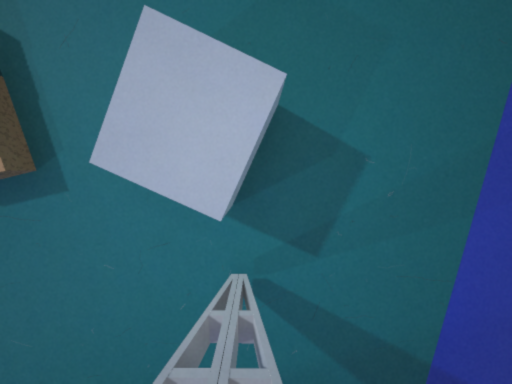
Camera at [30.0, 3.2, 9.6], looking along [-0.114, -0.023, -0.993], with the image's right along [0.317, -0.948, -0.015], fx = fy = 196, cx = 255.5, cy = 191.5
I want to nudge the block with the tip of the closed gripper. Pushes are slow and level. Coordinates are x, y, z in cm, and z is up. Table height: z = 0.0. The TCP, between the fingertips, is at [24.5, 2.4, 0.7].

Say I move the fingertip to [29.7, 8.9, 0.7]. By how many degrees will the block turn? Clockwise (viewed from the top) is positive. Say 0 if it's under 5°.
26
